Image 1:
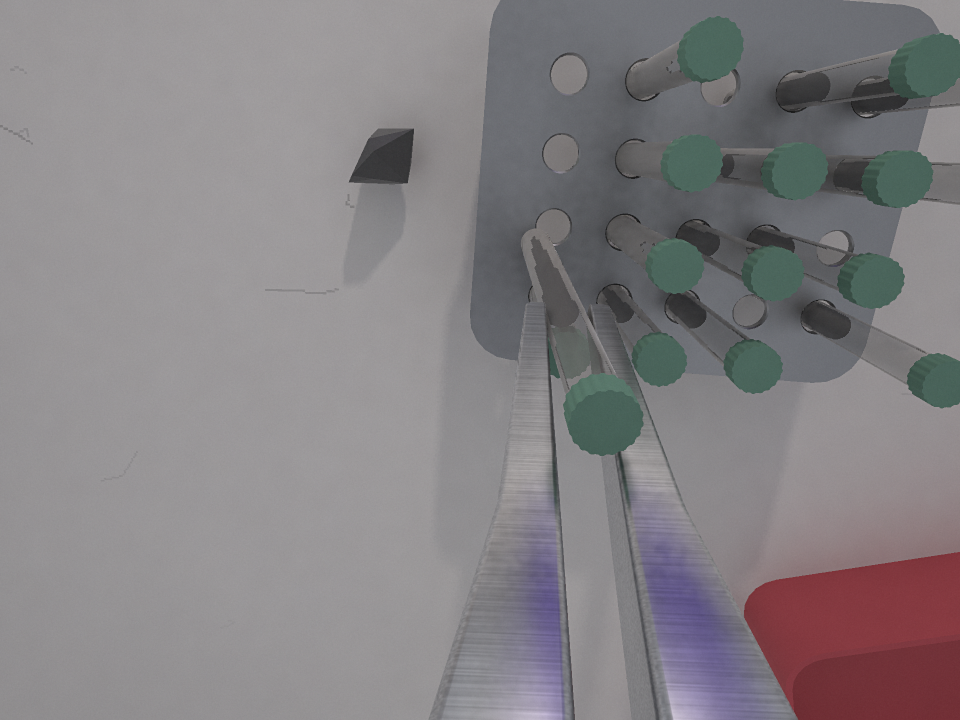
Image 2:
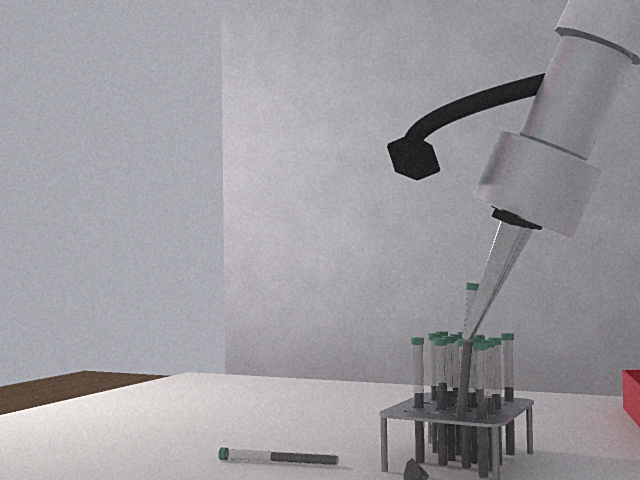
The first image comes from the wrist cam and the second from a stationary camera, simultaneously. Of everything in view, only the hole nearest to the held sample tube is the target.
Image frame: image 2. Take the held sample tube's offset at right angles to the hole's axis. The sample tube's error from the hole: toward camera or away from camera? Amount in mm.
Toward camera, 6 mm.

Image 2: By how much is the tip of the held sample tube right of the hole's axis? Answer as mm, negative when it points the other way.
3

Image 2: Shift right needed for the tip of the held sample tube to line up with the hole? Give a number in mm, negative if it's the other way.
-3

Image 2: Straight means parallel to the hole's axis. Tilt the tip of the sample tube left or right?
Right

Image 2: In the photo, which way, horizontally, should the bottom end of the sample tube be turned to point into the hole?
Right
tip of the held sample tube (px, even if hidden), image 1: [535, 242]
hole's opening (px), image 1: [553, 227]
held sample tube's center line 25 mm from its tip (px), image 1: [545, 268]
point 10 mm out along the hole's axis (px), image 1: [556, 231]
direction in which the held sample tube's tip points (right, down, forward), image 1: [-0.02, -0.41, 0.91]
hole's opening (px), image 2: [457, 415]
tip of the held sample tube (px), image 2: [461, 416]
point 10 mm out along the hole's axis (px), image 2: [457, 401]
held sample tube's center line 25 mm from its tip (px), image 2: [464, 382]
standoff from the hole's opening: 1 mm
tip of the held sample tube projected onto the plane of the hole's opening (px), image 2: [461, 416]
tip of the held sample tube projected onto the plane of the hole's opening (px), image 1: [535, 242]

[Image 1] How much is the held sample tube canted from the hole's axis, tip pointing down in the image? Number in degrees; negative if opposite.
-6

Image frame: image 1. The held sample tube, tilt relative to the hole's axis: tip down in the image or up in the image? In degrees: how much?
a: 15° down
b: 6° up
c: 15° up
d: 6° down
b
